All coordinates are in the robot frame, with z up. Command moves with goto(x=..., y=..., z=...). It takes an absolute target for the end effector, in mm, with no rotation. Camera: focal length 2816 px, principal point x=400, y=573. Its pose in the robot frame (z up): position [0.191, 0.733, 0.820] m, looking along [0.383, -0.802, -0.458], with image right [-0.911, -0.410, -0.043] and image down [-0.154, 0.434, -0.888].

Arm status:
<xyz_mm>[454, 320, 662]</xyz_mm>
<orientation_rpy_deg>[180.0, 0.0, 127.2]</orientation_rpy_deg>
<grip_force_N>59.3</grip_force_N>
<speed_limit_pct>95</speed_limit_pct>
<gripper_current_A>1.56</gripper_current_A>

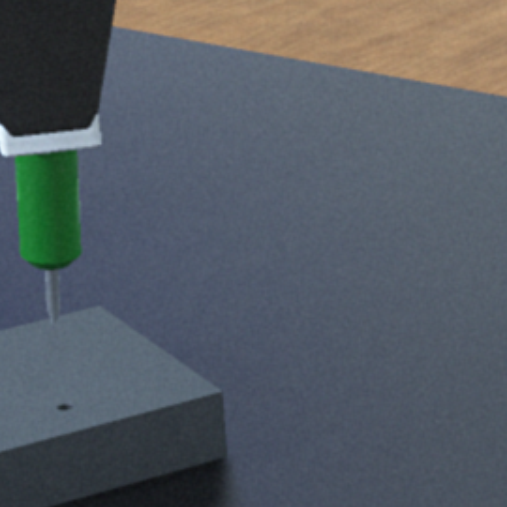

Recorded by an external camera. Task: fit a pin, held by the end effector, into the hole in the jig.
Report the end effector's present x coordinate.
454

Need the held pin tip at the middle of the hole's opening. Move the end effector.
goto(x=450, y=326, z=649)
